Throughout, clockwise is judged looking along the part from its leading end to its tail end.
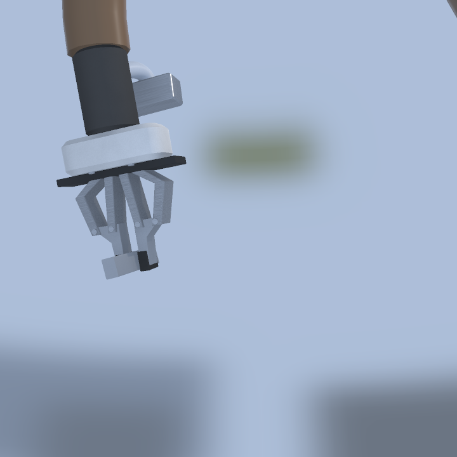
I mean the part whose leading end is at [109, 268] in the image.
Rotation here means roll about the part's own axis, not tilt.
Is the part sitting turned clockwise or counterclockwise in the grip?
counterclockwise

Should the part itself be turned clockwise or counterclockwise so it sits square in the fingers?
clockwise
